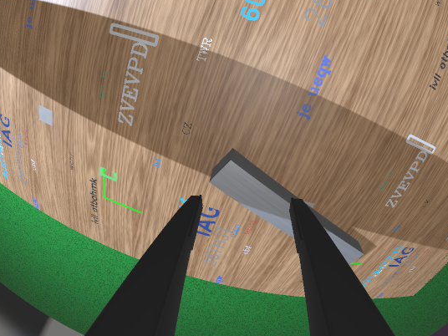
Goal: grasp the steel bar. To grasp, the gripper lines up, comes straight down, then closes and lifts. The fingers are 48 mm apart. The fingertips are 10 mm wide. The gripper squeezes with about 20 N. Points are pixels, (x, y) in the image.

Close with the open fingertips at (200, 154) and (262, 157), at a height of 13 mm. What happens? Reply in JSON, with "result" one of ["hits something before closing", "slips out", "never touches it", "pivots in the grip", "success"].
{"result": "slips out"}
